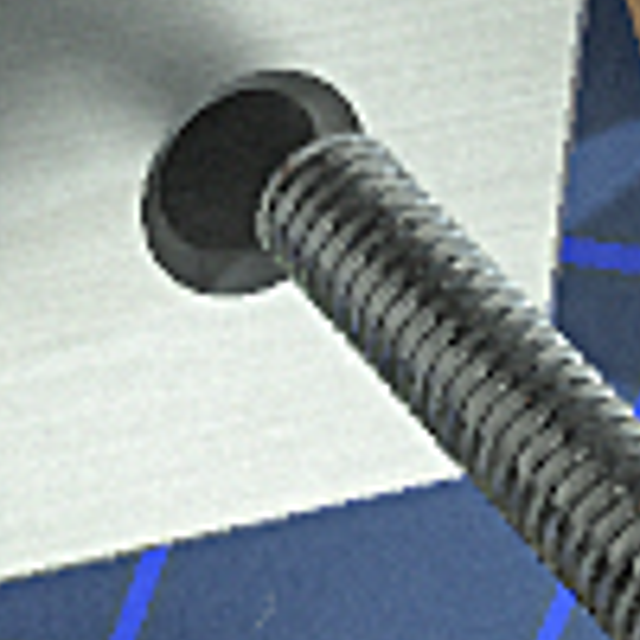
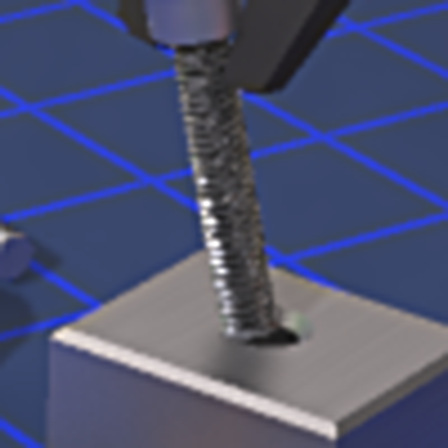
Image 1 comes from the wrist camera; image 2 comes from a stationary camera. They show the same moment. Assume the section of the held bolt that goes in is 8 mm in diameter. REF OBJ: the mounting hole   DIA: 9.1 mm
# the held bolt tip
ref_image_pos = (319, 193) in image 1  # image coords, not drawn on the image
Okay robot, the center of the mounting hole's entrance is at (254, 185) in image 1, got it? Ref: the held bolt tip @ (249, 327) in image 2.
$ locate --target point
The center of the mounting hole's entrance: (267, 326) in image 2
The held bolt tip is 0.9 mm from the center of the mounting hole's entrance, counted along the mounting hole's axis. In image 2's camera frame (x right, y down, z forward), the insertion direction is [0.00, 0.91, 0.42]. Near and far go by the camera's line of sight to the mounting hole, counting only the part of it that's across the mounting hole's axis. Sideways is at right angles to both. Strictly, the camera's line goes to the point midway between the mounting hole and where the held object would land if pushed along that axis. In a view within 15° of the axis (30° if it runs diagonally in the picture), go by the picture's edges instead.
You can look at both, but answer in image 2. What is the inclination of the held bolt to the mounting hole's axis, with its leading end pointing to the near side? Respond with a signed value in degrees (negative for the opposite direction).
1.5
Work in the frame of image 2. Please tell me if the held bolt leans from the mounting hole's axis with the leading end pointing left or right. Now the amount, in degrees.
Right, 11.9°
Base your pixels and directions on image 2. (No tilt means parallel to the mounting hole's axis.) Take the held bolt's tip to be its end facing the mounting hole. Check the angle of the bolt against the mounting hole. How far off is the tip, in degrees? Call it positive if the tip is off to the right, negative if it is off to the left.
+11.9°
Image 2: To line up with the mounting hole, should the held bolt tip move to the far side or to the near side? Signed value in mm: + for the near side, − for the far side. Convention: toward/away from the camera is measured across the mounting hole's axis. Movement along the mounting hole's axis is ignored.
-2
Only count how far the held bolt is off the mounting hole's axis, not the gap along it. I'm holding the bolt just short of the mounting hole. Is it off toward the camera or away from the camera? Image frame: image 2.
It's off toward the camera.
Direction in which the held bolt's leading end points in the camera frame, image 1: [-0.42, -0.64, 0.64]
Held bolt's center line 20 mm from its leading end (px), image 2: (225, 188)
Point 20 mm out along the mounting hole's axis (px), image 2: (275, 189)
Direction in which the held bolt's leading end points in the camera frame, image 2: [0.20, 0.91, 0.36]
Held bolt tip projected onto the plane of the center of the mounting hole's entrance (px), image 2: (249, 333)
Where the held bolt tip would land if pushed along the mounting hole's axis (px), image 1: (311, 186)
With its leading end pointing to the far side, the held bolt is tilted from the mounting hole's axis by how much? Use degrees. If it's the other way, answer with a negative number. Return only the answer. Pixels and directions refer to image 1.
-11.4
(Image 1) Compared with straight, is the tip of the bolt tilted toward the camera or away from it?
The tip is tilted 11.4° toward the camera.
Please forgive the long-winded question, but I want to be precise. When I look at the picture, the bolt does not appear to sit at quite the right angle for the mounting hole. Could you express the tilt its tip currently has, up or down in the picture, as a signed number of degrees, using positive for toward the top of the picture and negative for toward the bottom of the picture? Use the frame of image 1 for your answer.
+3.5°
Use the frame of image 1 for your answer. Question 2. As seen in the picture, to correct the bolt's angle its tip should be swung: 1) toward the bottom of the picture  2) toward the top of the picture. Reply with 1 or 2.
1
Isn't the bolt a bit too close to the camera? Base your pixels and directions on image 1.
No
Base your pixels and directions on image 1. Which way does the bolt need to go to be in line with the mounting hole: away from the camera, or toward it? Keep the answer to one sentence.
It needs to go toward the camera.
